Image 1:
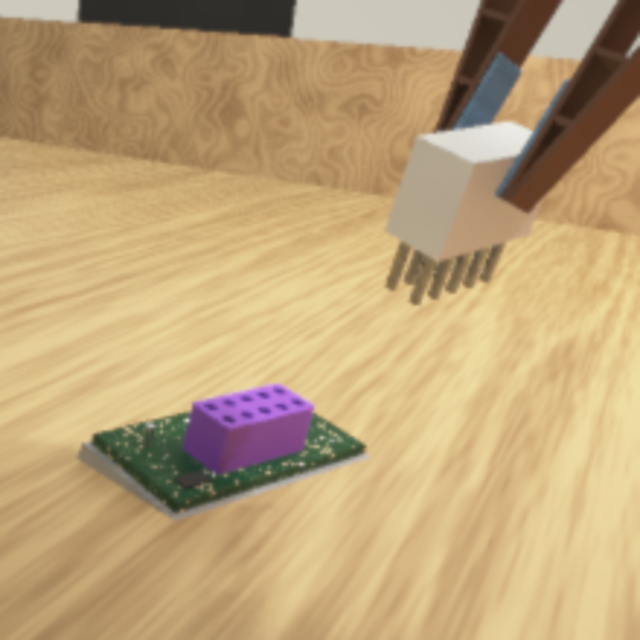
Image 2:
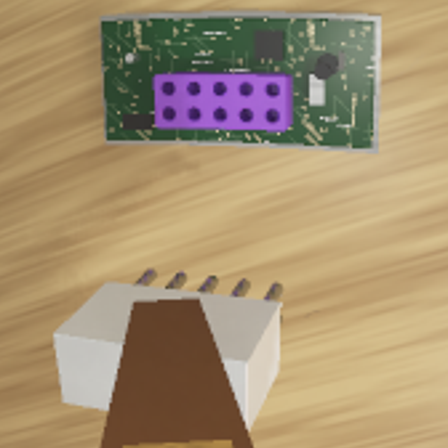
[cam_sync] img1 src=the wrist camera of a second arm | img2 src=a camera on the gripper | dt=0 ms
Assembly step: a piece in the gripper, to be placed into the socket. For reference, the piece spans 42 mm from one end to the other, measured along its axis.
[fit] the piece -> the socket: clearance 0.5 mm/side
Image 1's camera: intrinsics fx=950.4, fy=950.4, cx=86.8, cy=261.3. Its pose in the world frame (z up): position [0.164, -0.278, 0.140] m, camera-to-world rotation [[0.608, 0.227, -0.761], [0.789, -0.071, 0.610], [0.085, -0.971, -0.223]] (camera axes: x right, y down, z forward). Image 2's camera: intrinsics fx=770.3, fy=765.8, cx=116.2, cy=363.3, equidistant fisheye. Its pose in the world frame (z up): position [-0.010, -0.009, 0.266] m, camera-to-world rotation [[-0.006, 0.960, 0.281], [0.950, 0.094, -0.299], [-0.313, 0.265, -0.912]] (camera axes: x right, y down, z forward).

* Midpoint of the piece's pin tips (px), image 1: (438, 284)
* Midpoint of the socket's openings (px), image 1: (255, 403)
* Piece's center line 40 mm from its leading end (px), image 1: (490, 149)
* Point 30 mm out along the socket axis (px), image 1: (277, 318)
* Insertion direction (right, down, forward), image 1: [-0.17, 0.93, 0.33]
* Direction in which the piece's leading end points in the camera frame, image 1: [-0.15, 0.87, 0.48]
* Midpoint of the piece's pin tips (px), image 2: (213, 295)
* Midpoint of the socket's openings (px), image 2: (219, 101)
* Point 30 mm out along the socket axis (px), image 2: (198, 110)
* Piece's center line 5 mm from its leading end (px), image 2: (206, 304)
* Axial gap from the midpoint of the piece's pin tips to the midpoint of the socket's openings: 58 mm
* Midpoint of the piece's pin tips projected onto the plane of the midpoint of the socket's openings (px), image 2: (249, 237)
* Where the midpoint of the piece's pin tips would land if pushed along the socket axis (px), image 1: (381, 466)
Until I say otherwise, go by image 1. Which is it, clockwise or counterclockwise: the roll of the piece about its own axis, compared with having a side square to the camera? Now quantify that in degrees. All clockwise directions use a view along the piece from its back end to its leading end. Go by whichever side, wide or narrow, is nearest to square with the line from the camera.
Clockwise, 28°
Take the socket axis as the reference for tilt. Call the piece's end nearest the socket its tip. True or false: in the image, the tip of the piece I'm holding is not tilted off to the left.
False
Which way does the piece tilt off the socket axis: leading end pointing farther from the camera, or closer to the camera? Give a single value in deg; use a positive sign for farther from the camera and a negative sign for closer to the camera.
+9
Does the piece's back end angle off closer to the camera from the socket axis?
Yes
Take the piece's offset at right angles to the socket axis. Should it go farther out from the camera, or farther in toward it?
Farther out from the camera, 16 mm.
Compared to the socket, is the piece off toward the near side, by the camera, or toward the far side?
Toward the near side, 16 mm.
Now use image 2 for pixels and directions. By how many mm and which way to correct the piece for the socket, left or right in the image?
11 mm left
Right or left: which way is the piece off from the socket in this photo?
It's off to the right.
